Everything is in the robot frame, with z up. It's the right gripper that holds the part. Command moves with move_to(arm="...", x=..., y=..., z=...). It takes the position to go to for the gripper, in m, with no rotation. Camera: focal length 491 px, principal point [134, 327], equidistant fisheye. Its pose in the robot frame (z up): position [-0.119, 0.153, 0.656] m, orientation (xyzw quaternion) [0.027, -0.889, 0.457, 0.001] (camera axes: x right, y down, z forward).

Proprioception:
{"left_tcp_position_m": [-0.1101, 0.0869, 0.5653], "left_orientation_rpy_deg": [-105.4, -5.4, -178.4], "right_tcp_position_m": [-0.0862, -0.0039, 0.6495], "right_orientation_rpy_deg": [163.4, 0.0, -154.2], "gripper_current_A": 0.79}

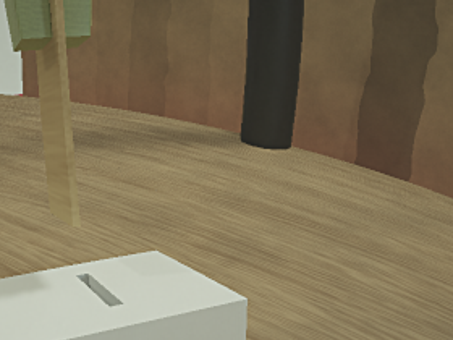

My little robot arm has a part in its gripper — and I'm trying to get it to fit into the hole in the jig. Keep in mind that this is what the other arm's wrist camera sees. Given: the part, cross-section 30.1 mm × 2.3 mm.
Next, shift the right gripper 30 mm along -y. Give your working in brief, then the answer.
Now at [-0.0862, -0.0039, 0.6495]
Move by [0.0000, -0.0300, 0.0000]
x: -0.0862 + 0.0000 = -0.0862
y: -0.0039 - 0.0300 = -0.0339
z: 0.6495 + 0.0000 = 0.6495
Answer: move_to(arm="right", x=-0.0862, y=-0.0339, z=0.6495)

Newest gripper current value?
0.79 A
